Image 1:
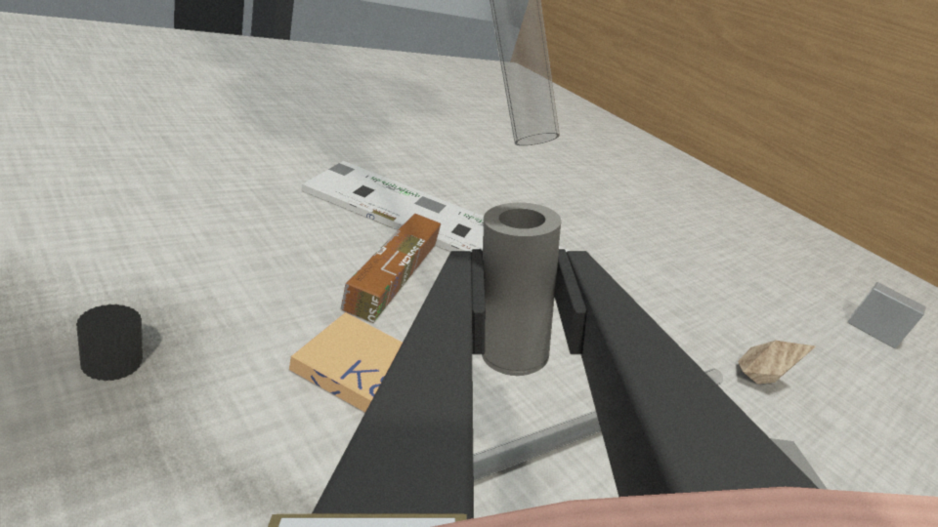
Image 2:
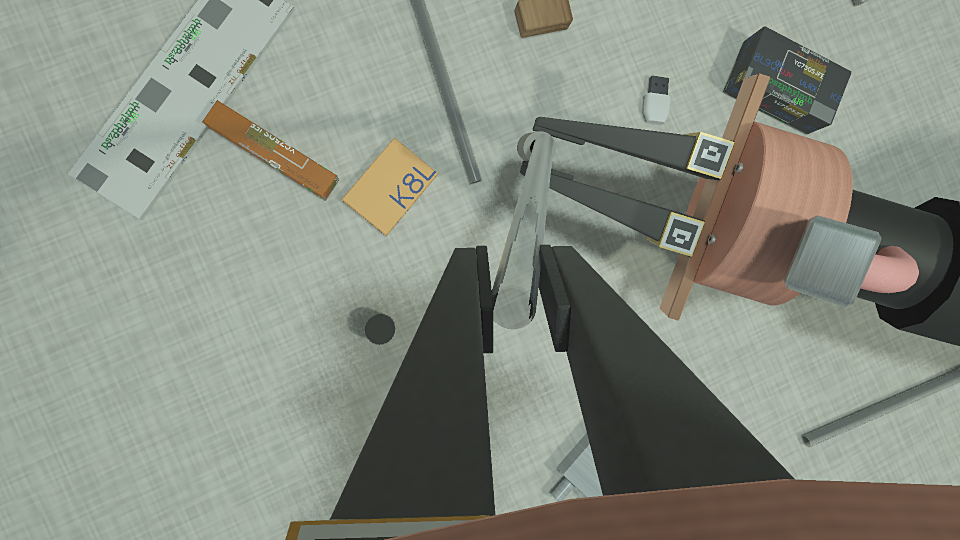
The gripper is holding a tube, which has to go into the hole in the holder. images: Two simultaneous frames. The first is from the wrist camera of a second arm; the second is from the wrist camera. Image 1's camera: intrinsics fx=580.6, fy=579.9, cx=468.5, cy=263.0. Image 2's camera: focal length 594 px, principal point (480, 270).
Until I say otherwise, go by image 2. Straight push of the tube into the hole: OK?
No. Swing the tube's back end 9 deg right and 9 deg up in the image, pivoting on its tip. Shift the tube 2.1 mm down in the image. Then push it straight in.
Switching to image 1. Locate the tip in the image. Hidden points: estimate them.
(536, 139)
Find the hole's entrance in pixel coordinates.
(522, 218)
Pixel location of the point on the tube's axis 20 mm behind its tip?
(518, 19)
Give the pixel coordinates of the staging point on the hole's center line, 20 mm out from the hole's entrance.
(527, 113)
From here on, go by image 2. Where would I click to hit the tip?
(544, 143)
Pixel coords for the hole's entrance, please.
(539, 148)
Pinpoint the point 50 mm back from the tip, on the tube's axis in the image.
(539, 167)
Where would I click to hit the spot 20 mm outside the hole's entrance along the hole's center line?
(546, 148)
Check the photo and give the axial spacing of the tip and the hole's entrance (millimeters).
15.3 mm
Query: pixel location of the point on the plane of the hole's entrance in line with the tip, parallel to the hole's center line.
(539, 143)
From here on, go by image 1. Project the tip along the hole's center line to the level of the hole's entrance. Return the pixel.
(532, 216)
